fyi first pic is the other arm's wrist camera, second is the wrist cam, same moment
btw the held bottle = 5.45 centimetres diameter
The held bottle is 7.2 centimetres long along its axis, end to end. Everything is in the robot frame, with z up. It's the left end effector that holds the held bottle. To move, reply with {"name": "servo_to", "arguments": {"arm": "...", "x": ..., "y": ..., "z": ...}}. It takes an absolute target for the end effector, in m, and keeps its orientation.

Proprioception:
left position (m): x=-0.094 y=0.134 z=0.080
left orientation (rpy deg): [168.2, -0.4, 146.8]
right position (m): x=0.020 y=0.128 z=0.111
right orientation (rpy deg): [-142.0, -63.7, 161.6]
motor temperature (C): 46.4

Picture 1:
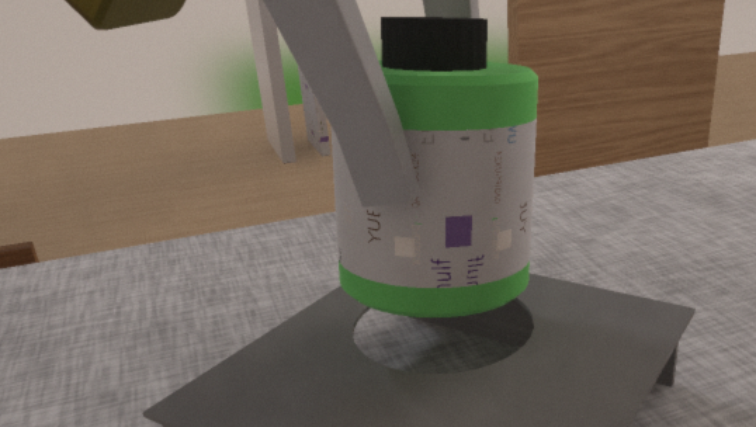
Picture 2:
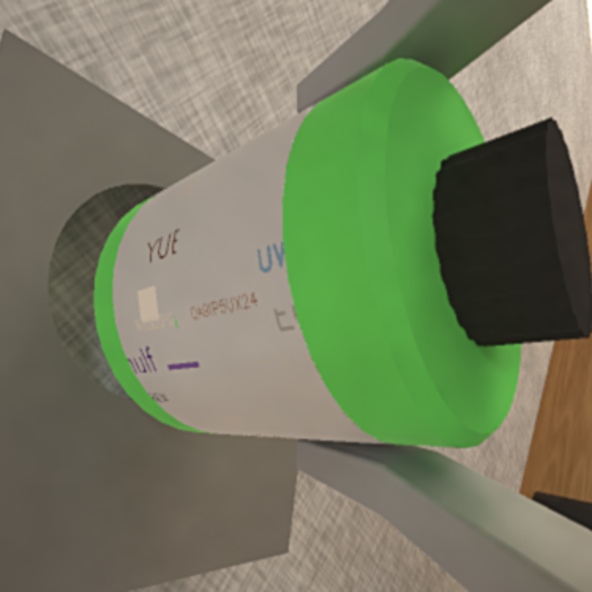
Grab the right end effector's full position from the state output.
x=0.020 y=0.128 z=0.111

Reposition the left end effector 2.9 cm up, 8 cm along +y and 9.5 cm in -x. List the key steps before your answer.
Now at x=-0.094 y=0.134 z=0.080
Move by x=-0.095 y=0.080 z=0.029
x: -0.094 - 0.095 = -0.189
y: 0.134 + 0.080 = 0.214
z: 0.080 + 0.029 = 0.109
Final answer: {"name": "servo_to", "arguments": {"arm": "left", "x": -0.189, "y": 0.214, "z": 0.109}}

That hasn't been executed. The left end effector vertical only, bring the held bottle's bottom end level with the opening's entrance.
{"name": "servo_to", "arguments": {"arm": "left", "x": -0.094, "y": 0.134, "z": 0.063}}
